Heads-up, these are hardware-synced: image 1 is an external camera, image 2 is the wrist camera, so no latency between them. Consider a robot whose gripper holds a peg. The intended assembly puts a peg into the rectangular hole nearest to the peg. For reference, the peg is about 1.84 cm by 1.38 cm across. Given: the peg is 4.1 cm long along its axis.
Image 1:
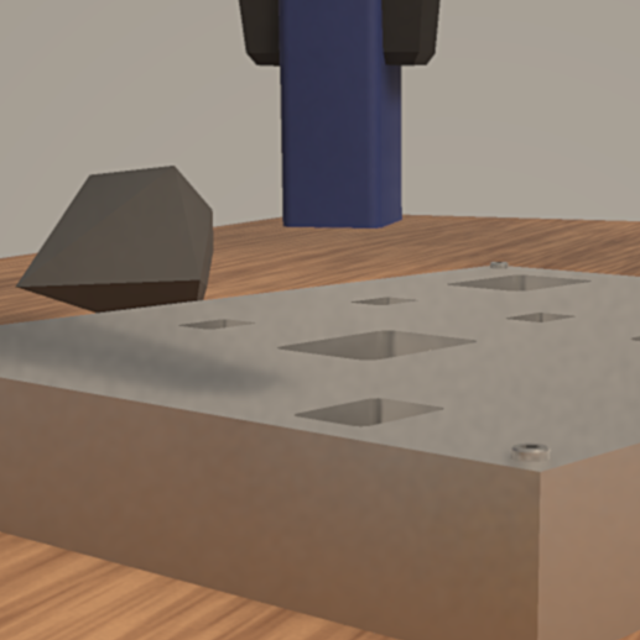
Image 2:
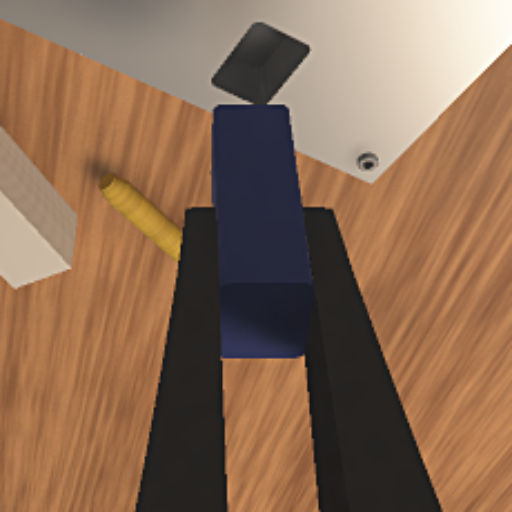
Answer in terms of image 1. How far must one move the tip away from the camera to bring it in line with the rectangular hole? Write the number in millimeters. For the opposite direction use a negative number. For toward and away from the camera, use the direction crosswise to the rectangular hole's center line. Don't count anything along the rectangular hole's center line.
-2.9
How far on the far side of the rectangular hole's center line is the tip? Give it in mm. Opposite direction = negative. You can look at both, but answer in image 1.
2.9
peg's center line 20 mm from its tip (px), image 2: (255, 222)
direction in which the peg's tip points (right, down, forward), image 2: [-0.01, -0.67, 0.75]
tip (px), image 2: (248, 143)
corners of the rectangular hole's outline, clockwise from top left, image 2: (256, 19), (313, 47), (263, 109), (207, 83)
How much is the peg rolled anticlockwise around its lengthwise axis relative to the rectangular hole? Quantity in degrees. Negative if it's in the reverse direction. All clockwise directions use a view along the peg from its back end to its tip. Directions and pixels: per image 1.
30
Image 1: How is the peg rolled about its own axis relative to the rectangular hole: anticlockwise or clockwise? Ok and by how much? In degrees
30° anticlockwise
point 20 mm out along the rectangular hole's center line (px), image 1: (368, 271)
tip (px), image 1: (344, 223)
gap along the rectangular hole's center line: 26.4 mm
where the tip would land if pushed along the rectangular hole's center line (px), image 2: (241, 57)
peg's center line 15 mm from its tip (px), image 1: (343, 113)
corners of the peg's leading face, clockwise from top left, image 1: (279, 227), (311, 217), (404, 219), (379, 228)
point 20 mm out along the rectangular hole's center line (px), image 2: (266, 128)
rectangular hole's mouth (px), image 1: (369, 411)
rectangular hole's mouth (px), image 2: (260, 65)
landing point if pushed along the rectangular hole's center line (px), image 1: (345, 408)
